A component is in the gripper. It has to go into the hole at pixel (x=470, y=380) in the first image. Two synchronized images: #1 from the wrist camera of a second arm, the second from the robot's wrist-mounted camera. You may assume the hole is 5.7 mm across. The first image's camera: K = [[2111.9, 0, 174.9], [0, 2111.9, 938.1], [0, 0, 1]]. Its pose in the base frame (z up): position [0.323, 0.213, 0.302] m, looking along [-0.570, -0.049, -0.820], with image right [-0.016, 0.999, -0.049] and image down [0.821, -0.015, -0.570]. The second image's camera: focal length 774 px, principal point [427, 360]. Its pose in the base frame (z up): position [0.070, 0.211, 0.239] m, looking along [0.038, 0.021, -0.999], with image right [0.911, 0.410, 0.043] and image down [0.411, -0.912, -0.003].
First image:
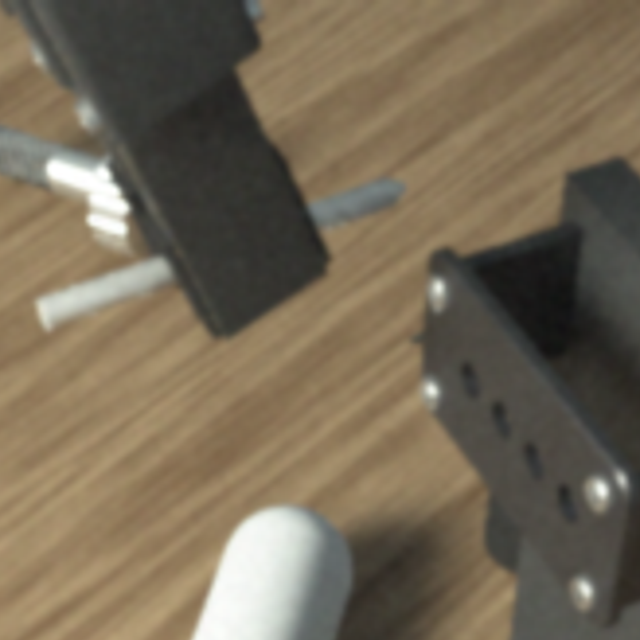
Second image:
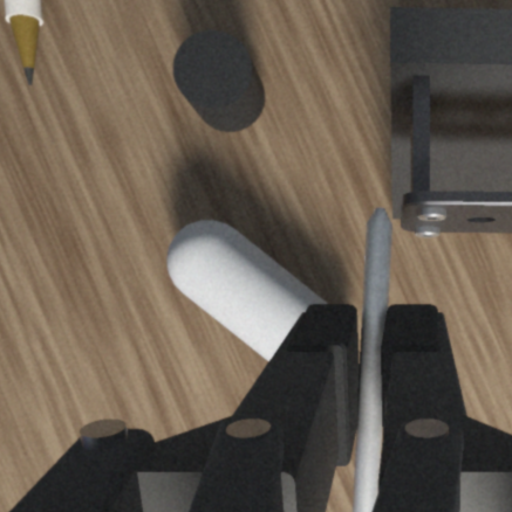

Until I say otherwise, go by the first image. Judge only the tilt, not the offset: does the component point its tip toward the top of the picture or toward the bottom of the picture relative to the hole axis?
up
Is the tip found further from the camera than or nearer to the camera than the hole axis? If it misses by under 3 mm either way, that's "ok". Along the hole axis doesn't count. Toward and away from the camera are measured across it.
ok
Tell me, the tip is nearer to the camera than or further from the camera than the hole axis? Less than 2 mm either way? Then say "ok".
ok
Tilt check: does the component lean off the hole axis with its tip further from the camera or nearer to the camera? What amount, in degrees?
nearer, 5°
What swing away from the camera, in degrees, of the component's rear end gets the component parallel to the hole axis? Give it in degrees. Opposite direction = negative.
-5
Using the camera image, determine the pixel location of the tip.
[404, 186]
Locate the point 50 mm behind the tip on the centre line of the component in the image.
[84, 300]
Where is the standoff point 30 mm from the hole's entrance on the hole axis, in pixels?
[288, 441]
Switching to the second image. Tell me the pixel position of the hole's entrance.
[481, 219]
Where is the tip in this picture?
[380, 208]
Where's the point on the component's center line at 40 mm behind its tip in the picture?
[368, 445]
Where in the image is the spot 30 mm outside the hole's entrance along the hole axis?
[481, 373]
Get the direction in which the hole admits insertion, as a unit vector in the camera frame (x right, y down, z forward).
[0.00, -1.00, 0.00]
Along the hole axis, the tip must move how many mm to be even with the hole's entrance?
2 mm
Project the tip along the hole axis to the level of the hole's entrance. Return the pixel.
[380, 194]
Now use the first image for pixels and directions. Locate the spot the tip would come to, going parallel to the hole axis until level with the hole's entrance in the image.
[418, 182]
